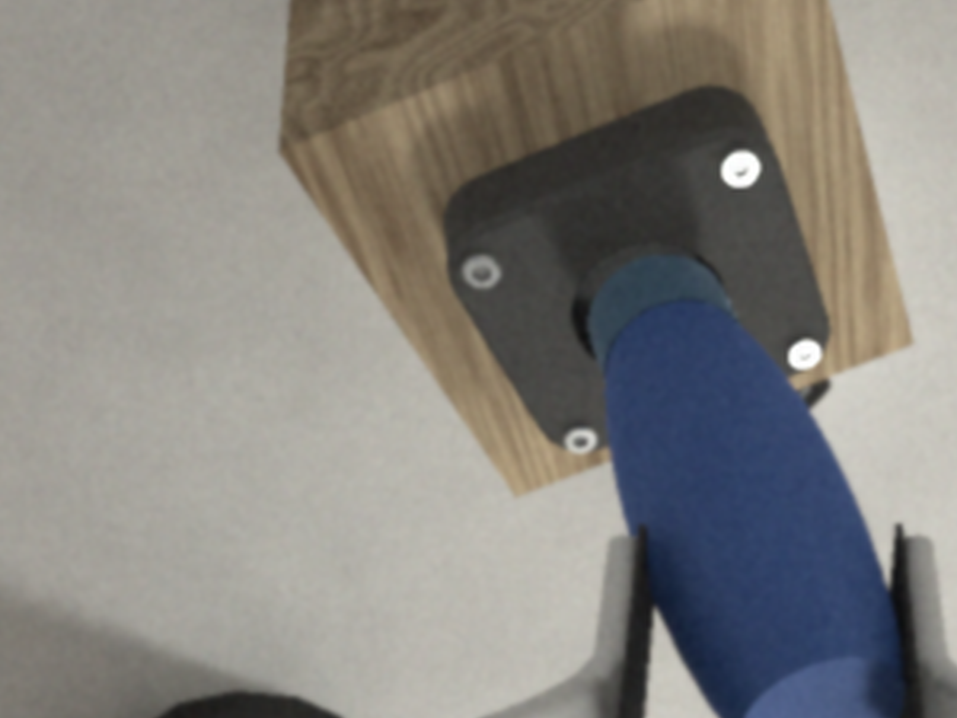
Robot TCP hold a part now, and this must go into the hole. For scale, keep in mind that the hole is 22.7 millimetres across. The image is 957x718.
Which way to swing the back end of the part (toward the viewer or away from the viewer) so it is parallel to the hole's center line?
away
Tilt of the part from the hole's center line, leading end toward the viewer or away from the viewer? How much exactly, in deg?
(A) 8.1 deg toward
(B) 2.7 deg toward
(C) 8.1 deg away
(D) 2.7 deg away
D
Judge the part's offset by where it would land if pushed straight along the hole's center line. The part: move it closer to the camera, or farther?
Farther
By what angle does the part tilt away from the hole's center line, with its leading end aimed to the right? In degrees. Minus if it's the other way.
-4.1
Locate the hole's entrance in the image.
x=650, y=312
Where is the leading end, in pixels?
x=657, y=316
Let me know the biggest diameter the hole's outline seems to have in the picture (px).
153 px
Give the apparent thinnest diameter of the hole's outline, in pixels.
127 px
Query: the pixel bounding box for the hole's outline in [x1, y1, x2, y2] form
[573, 244, 724, 373]
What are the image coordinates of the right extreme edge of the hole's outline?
x=723, y=292
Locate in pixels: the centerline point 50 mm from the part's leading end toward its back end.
x=755, y=552
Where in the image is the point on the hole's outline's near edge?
x=632, y=247
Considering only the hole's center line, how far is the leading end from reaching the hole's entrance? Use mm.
8.0 mm
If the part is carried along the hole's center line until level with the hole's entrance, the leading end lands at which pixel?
x=648, y=283
